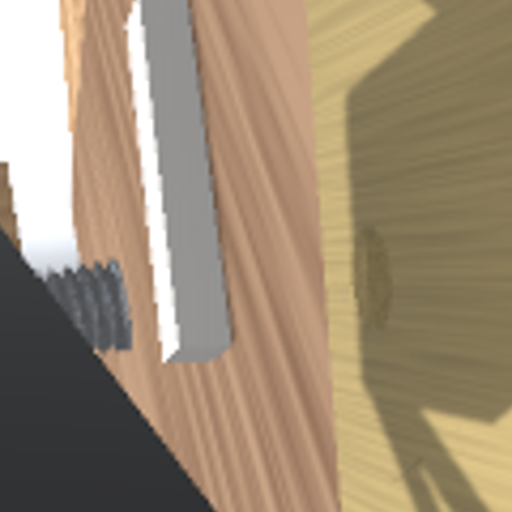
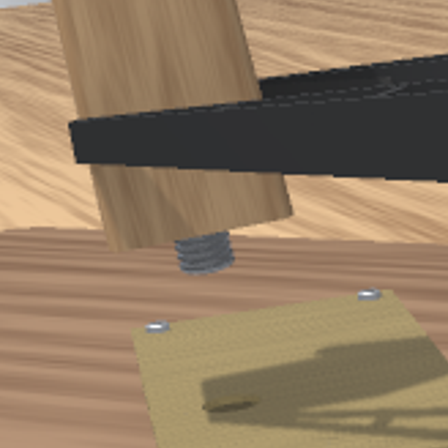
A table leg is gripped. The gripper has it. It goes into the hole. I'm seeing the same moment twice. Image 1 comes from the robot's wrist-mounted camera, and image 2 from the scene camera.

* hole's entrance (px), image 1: (371, 278)
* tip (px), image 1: (123, 304)
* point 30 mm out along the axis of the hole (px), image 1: (79, 290)
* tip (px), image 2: (207, 265)
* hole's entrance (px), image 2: (232, 403)
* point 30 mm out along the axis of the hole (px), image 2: (200, 239)
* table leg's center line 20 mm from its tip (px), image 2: (180, 153)
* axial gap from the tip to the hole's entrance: 25.6 mm
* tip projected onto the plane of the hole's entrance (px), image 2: (235, 405)
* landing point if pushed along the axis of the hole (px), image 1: (373, 294)
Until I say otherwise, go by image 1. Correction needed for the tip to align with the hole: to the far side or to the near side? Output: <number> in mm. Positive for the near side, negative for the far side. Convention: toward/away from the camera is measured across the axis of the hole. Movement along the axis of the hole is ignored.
-0.3
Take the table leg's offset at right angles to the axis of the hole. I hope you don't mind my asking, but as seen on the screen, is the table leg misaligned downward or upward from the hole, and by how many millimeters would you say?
Downward, 1.6 mm
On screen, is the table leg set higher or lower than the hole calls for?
lower
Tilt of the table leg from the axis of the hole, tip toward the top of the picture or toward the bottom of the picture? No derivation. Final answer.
up
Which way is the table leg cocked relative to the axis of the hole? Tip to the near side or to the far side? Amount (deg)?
near side, 3°
